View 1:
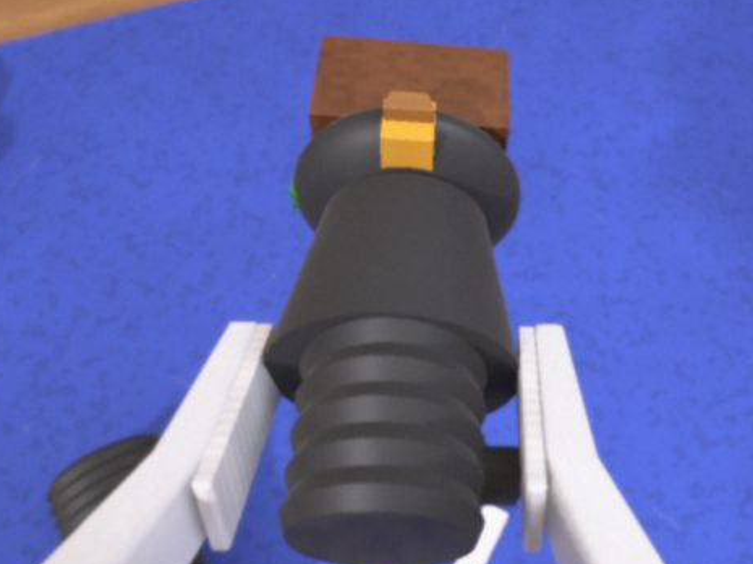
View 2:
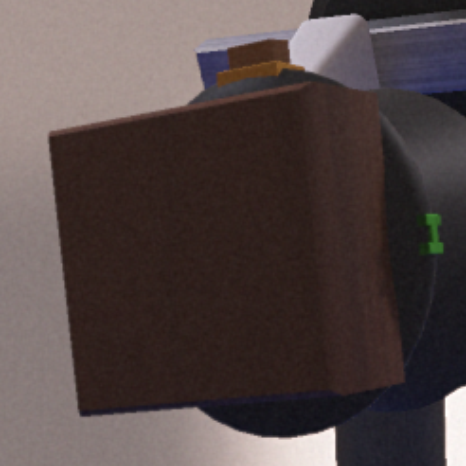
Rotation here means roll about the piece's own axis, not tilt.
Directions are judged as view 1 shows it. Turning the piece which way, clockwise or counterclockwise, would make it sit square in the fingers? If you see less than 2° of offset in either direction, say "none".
Counterclockwise

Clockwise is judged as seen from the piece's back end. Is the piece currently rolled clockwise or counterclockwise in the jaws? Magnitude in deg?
Clockwise, 4.8°

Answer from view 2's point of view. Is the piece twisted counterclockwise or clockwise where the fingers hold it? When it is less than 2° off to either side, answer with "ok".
Counterclockwise
